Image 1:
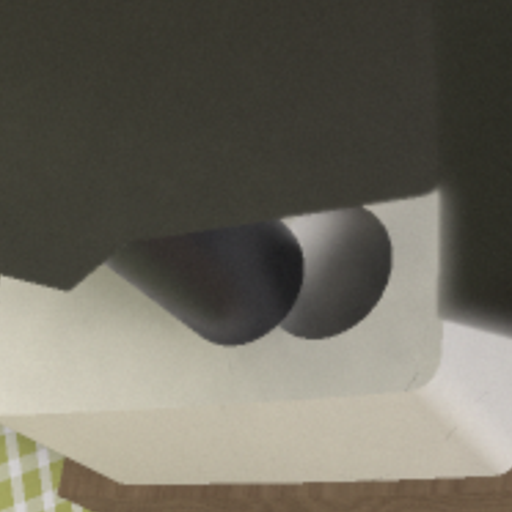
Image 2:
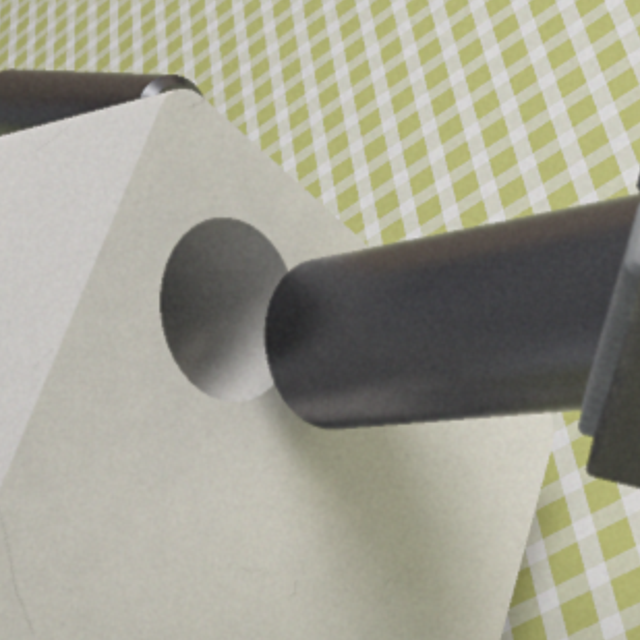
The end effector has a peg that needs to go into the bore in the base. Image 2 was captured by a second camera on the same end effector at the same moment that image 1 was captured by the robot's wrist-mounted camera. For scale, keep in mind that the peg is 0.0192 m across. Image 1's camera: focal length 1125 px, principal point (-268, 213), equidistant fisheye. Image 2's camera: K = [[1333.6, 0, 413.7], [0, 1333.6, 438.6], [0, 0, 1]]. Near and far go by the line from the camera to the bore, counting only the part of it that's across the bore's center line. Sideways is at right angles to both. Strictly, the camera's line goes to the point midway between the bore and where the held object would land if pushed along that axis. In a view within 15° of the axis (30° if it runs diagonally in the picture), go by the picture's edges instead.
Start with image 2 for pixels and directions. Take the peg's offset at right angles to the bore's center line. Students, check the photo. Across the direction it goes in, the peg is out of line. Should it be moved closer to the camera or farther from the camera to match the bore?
Closer
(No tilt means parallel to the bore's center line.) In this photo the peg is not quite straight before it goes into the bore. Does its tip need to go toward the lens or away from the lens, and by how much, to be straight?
Toward the lens, 2°
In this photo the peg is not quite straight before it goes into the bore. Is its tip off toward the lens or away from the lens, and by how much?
Away from the lens, 2°
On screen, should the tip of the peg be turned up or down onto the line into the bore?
up
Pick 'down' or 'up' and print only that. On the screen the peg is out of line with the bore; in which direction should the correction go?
up
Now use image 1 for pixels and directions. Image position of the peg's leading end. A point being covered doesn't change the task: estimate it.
(247, 285)
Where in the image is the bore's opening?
(326, 269)
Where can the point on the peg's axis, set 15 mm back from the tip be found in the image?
(197, 240)
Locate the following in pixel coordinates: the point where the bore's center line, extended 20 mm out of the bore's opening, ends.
(257, 203)
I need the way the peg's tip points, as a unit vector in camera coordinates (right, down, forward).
[0.75, 0.42, 0.52]
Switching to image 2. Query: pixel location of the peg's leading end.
(316, 346)
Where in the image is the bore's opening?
(232, 309)
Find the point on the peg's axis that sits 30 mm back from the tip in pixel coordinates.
(529, 316)
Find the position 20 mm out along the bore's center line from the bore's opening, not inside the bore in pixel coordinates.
(371, 295)
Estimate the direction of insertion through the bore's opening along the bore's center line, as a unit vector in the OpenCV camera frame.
[-0.77, 0.01, 0.64]
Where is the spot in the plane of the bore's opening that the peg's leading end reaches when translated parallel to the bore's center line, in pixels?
(302, 347)
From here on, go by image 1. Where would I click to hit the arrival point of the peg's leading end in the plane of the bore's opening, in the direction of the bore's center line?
(254, 291)
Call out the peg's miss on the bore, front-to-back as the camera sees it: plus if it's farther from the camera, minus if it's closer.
+7 mm
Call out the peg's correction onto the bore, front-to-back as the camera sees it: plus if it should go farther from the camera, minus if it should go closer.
-7 mm
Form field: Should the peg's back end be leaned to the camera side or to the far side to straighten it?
The back end should be leaned 3° to the far side.
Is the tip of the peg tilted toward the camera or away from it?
away
